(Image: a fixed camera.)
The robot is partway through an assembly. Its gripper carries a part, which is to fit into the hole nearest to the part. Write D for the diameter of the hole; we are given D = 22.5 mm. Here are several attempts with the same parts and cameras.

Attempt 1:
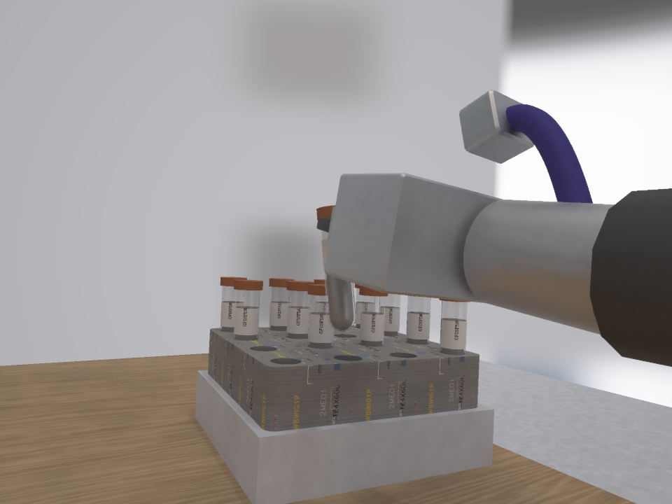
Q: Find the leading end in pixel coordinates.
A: [342, 331]
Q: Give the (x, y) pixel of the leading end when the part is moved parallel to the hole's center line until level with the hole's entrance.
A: [341, 358]

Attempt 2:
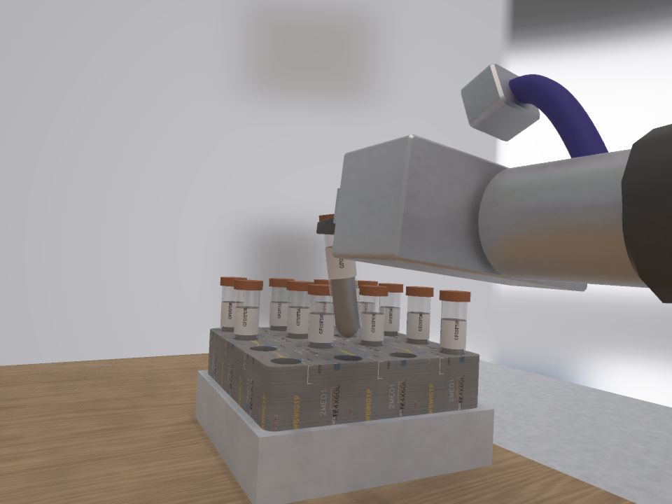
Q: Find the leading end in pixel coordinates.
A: [348, 337]
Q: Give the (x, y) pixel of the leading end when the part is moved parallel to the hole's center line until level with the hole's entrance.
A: [347, 358]

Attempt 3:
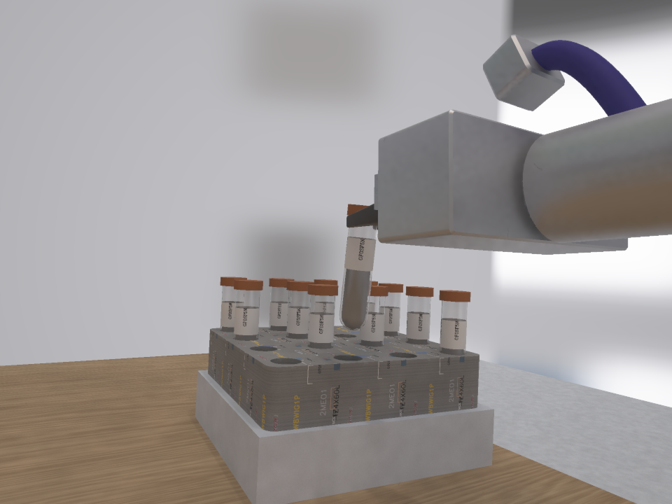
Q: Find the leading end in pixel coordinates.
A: [351, 329]
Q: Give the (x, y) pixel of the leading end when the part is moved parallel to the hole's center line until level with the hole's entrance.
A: [350, 358]

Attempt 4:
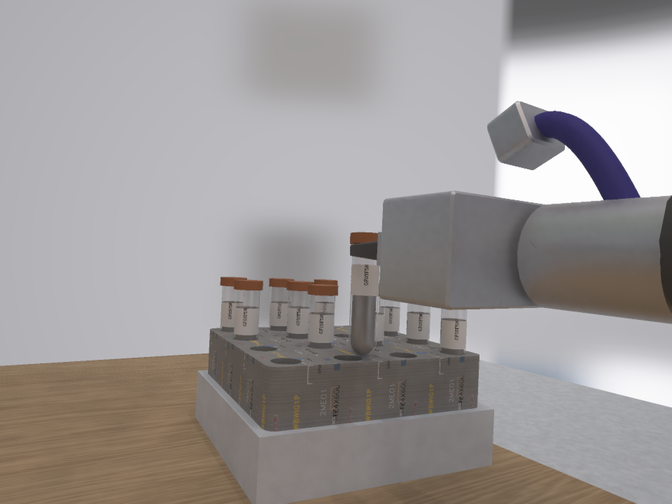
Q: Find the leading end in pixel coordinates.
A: [361, 356]
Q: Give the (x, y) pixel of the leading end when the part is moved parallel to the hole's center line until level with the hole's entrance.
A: [361, 358]

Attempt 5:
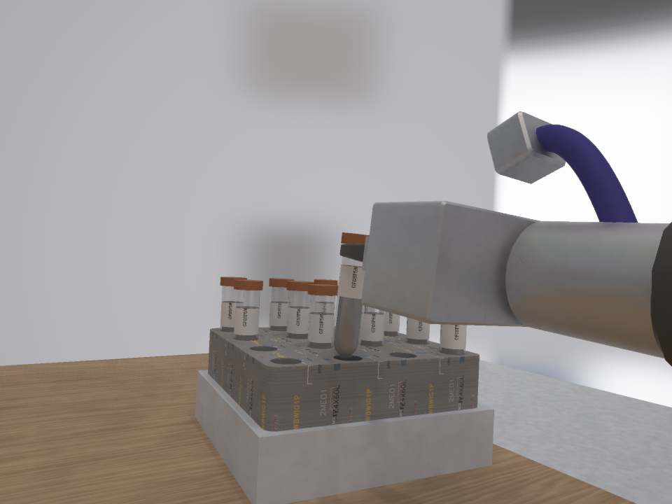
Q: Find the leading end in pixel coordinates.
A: [344, 357]
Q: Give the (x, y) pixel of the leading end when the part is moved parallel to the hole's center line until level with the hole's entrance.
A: [344, 357]

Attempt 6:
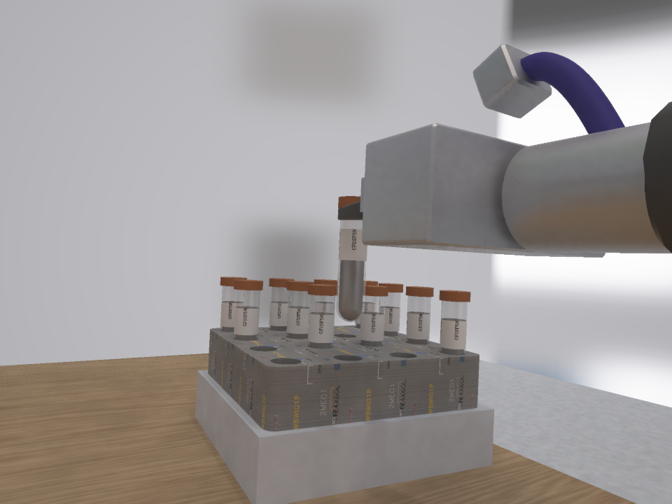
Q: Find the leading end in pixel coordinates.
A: [349, 321]
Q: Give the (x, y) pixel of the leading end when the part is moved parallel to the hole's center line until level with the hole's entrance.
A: [348, 357]

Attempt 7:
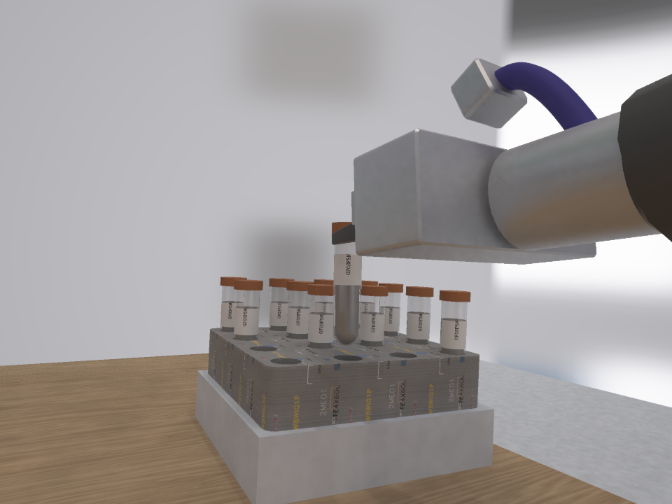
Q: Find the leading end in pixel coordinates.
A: [346, 345]
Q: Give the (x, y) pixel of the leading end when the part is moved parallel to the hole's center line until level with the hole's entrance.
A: [346, 356]
